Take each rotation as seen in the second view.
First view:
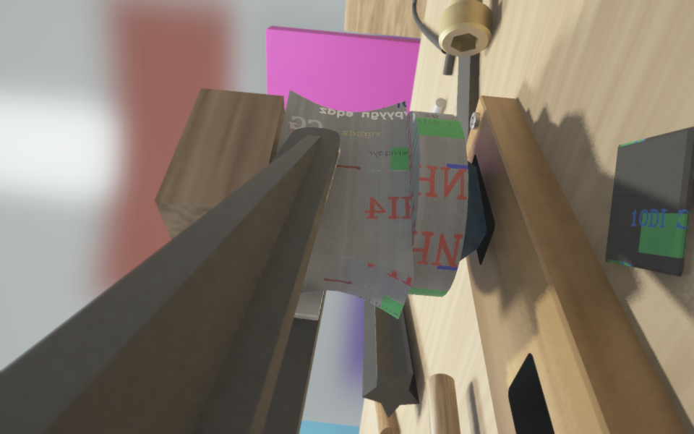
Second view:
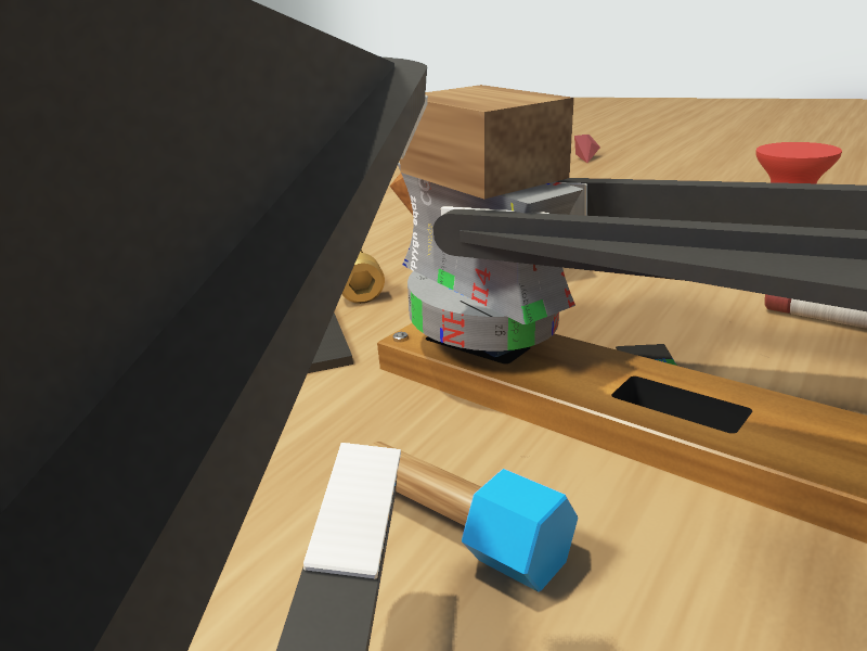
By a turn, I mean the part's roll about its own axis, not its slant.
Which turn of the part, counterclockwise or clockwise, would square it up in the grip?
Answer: Counterclockwise
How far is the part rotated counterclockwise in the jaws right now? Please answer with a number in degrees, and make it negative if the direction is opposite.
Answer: -24.6
